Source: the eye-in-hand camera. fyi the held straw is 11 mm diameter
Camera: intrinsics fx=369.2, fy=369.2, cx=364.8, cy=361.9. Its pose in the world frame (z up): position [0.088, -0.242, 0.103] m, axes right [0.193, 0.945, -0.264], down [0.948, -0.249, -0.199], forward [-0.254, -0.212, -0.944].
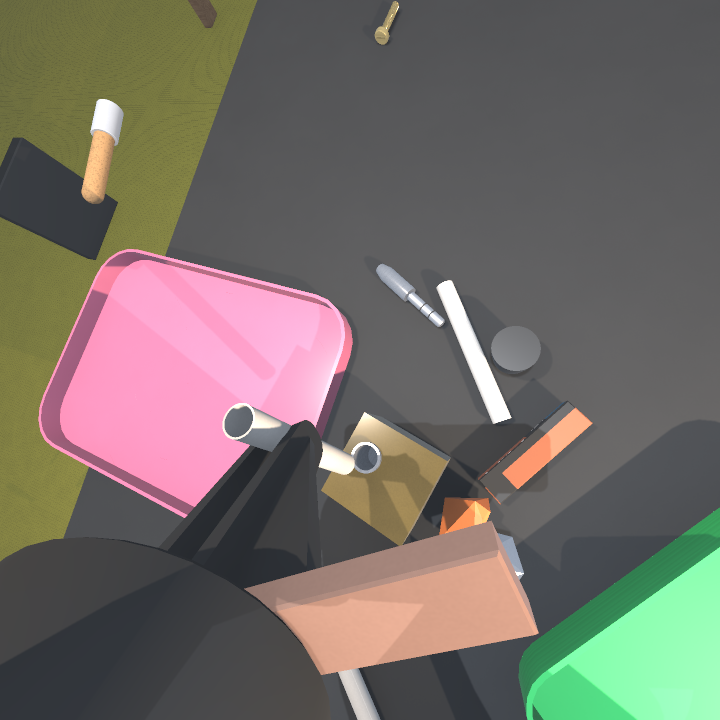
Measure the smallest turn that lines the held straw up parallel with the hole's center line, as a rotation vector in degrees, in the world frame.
[1, 11, 0]
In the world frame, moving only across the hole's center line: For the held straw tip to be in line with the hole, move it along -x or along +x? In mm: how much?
1.0 mm -x
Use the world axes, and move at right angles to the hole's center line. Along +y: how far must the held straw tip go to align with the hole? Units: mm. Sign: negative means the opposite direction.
10.4
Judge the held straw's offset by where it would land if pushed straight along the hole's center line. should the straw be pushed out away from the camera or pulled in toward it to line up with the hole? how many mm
pulled in toward the camera, 10.4 mm
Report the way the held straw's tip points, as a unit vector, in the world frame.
[0.19, -0.01, -0.98]
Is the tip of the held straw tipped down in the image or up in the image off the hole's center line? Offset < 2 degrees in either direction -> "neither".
down
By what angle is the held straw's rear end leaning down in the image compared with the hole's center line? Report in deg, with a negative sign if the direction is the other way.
-11
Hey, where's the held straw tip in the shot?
[344, 463]
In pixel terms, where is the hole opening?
[365, 457]
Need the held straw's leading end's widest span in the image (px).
22
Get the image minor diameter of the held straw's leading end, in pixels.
20
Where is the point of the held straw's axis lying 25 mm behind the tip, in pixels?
[326, 456]
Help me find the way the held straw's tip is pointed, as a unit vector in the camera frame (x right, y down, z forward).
[0.29, 0.38, 0.88]
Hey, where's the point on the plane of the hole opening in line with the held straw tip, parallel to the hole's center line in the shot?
[347, 463]
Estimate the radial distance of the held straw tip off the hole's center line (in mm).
10.5
